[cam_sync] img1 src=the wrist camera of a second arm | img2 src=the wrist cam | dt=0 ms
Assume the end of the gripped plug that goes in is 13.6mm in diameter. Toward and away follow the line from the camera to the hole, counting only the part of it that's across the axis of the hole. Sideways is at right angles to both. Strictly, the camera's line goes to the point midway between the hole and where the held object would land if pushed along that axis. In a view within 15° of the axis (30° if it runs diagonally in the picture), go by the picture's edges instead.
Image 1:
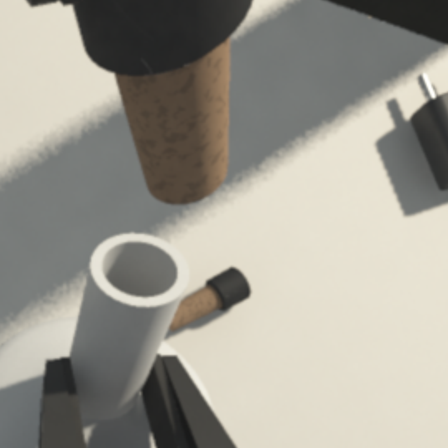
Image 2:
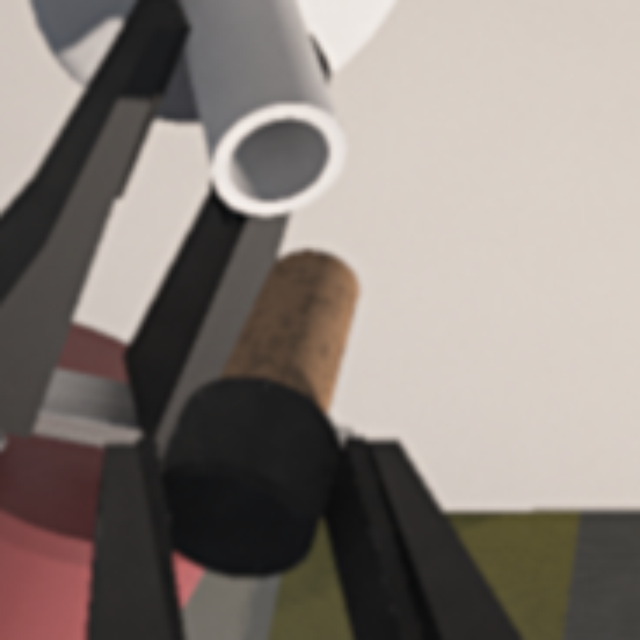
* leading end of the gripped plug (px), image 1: (185, 172)
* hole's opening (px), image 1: (139, 268)
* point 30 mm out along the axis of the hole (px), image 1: (186, 126)
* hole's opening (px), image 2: (278, 161)
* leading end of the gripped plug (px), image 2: (312, 286)
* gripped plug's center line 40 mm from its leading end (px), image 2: (231, 511)
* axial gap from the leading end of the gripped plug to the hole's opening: 23.3 mm
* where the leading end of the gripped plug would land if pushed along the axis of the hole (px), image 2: (281, 174)
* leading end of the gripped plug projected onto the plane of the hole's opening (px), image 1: (149, 275)

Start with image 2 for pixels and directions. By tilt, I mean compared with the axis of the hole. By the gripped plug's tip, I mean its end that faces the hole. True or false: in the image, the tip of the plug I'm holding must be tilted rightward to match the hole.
False

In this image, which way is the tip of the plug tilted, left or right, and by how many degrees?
Right, 22 degrees

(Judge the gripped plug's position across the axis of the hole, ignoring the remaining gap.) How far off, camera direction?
2.4 mm too far from the camera.

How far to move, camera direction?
2.4 mm toward the camera.

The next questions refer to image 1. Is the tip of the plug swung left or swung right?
It's swung right.

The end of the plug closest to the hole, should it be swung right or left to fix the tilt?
It should be swung left.

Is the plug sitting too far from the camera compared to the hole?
No
